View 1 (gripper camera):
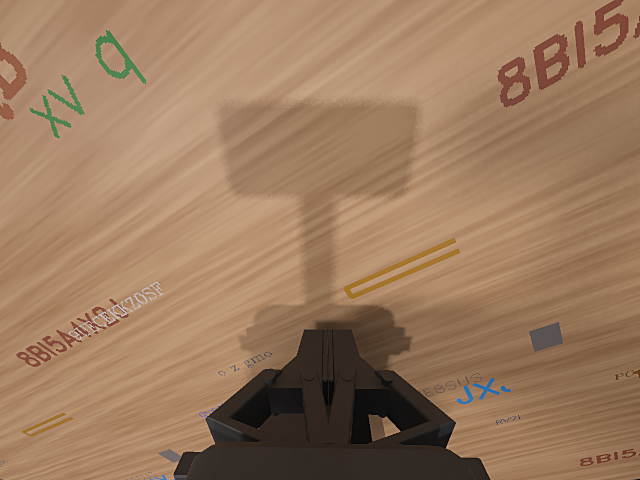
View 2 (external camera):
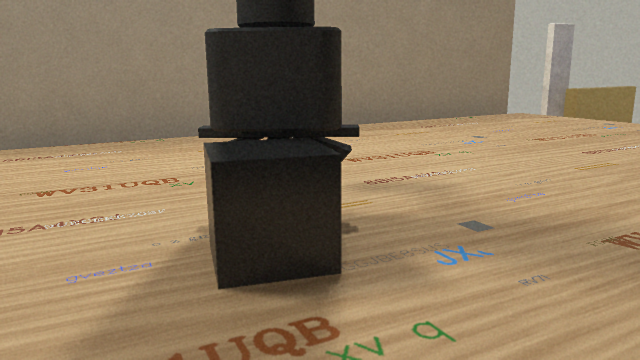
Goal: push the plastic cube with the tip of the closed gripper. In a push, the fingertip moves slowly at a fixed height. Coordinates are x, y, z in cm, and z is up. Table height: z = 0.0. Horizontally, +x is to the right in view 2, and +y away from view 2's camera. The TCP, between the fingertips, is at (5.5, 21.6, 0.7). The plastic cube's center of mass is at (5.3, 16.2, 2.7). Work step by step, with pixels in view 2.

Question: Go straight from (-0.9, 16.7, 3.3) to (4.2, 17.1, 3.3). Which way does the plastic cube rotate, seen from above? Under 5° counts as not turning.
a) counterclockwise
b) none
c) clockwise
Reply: Center of mass: (268, 204)
Path: (140, 190) to (247, 188)
Looking along the push, its line passes 0.9 cm left of the center of mass.
Pushing on the left turns it clockwise.
Answer: c
